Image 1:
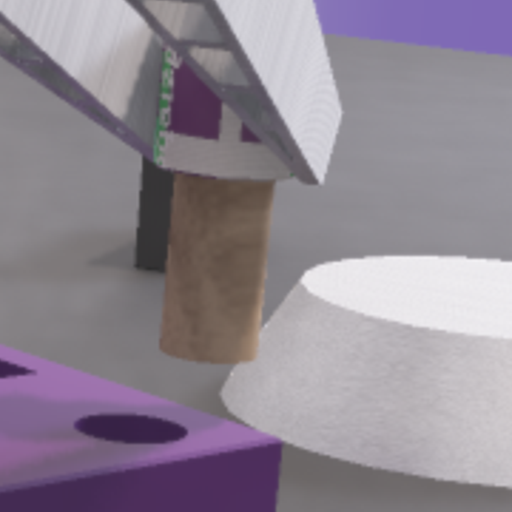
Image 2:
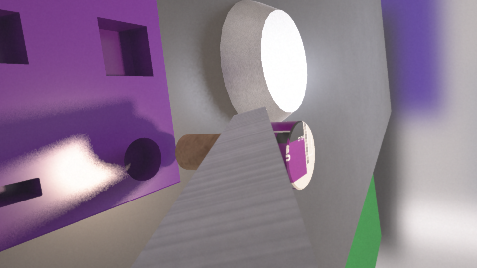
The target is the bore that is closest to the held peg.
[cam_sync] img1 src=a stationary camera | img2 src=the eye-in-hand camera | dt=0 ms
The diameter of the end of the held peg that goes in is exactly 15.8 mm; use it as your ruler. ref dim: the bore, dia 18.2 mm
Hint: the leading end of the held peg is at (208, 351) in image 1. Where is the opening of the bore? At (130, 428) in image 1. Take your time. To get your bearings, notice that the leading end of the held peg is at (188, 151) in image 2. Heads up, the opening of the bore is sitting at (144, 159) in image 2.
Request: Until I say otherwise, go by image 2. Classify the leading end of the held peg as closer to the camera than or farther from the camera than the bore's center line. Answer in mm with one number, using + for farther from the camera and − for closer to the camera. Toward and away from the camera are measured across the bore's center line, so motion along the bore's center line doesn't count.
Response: +15.4

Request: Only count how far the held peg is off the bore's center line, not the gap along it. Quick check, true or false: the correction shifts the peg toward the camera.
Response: True
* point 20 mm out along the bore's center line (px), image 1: (140, 303)
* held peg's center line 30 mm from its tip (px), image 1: (226, 164)
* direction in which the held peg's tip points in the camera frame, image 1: [-0.07, 0.94, 0.34]
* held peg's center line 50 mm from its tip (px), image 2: (293, 154)
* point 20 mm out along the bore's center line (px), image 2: (176, 160)
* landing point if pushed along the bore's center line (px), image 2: (172, 151)
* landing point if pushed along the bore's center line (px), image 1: (202, 416)

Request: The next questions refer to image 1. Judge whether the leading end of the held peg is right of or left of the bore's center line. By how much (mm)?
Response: right, 11.2 mm

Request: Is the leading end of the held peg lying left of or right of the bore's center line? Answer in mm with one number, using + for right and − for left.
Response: +11.2
